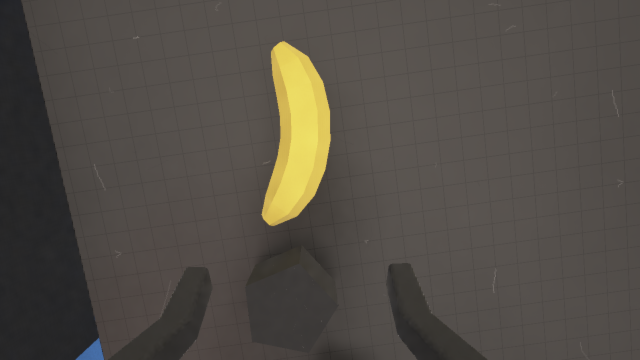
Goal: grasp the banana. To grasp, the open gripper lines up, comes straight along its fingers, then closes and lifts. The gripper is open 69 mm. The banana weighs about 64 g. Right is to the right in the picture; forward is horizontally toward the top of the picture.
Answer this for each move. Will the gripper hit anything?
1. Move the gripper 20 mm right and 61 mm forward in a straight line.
No.
